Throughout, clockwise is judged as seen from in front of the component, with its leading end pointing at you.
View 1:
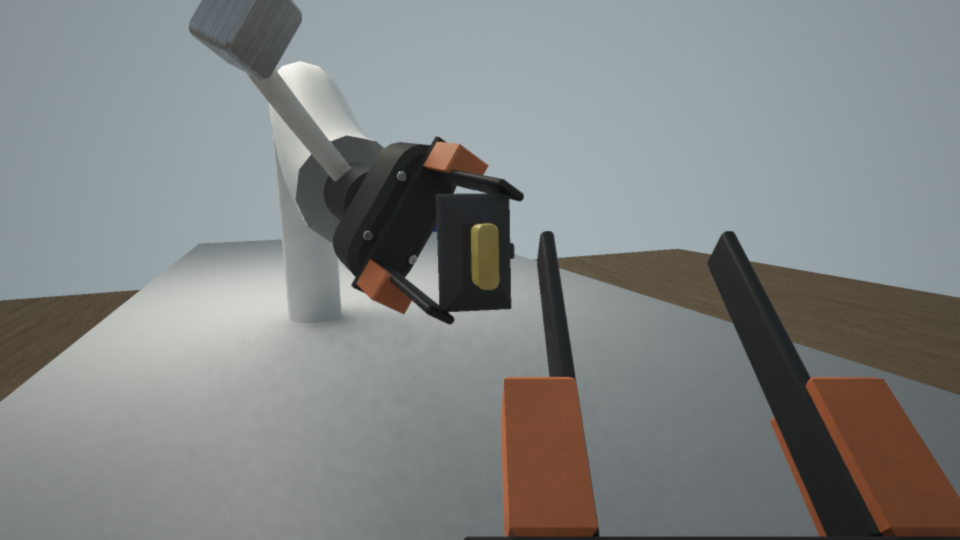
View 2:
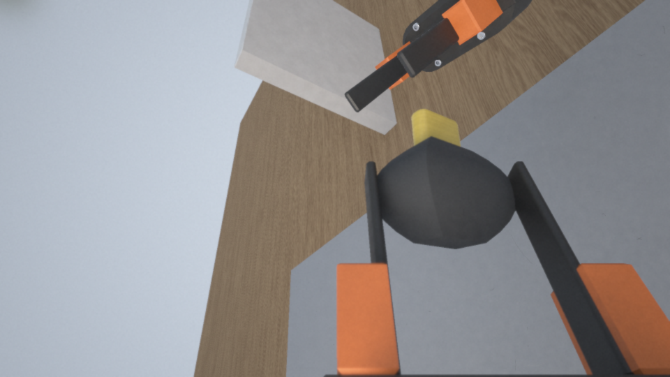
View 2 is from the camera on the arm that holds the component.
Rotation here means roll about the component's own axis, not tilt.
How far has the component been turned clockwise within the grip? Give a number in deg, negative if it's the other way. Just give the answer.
-31.3
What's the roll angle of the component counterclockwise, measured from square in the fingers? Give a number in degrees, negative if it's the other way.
+31.3
